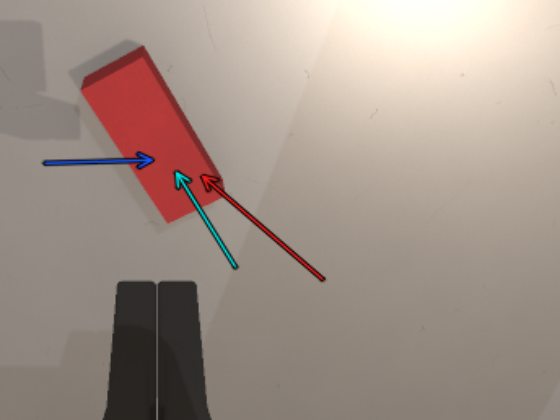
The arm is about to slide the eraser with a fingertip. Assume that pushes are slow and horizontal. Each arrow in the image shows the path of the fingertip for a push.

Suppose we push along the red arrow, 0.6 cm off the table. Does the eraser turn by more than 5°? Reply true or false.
false
